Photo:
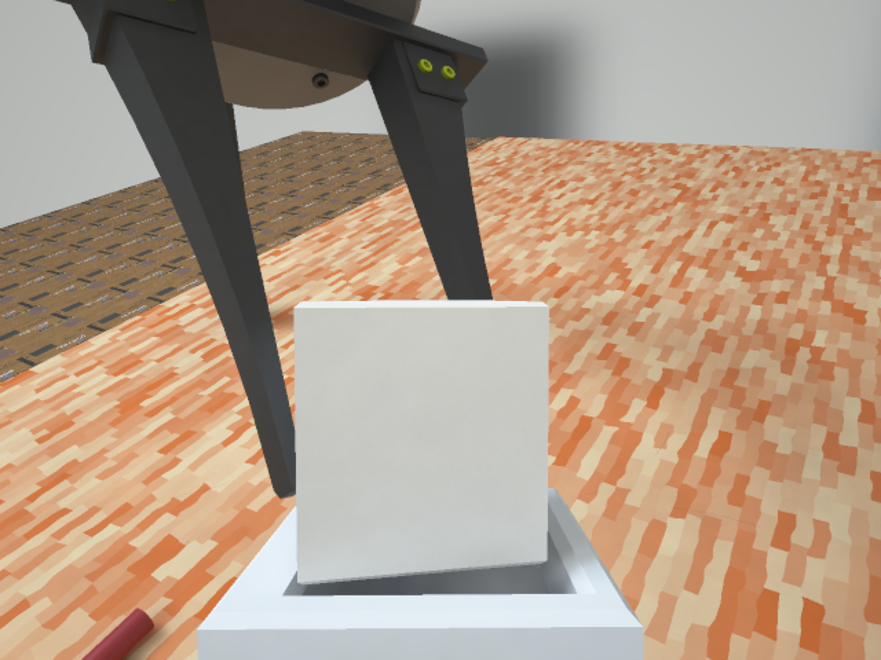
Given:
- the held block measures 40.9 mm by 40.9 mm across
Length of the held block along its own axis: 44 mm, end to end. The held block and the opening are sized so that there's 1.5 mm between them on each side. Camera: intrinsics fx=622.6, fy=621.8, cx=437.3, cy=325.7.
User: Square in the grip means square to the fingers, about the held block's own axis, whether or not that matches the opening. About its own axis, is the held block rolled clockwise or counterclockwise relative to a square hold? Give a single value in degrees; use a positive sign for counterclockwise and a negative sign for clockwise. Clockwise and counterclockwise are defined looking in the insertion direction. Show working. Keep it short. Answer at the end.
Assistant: Across its leading end, its midline runs from [304, 537] to [505, 522]
Square in the fingers, that would run from [317, 556] to [482, 507]
So it's rolled about 28° clockwise
Answer: -28

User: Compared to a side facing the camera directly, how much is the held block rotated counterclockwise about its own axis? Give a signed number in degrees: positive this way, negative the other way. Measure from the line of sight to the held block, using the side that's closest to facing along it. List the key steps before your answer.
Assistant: Across its leading end, its midline runs from [304, 537] to [505, 522]
Square to the camera, that would run from [306, 531] to [509, 527]
So it's rolled about 8° counterclockwise
Answer: 8

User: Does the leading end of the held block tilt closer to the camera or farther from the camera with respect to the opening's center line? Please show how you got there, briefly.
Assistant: If it were straight, the held block would be seen about 71° from end-on
It's seen about 69° from end-on
Its back end leans 71 - 69 = 2° closer to the camera, so its leading end points farther from the camera
Answer: Farther

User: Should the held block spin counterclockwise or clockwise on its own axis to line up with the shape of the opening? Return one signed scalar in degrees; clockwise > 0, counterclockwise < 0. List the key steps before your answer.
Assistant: Across its leading end, its midline runs from [304, 537] to [505, 522]
Matched to the opening, that would run from [307, 529] to [510, 530]
So it's rolled about 12° counterclockwise
Answer: 12

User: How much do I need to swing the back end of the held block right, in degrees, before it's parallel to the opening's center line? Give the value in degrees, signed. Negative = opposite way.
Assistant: -1

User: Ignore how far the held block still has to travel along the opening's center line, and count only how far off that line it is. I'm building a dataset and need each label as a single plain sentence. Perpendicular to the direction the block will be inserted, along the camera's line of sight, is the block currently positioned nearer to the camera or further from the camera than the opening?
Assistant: It is positioned further from the camera.

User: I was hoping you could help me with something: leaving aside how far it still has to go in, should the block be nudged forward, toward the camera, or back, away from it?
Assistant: forward
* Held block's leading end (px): [408, 529]
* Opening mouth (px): [440, 538]
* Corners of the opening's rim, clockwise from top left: [344, 504], [539, 502], [580, 588], [297, 590]
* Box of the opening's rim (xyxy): [297, 502, 580, 590]
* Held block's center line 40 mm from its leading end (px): [407, 323]
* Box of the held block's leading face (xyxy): [302, 492, 540, 584]
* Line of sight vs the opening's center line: 70°
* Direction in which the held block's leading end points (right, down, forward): [0.00, 1.00, 0.05]
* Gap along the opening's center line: 1.2 mm
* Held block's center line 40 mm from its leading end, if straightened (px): [405, 322]
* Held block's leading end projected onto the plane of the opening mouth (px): [408, 535]
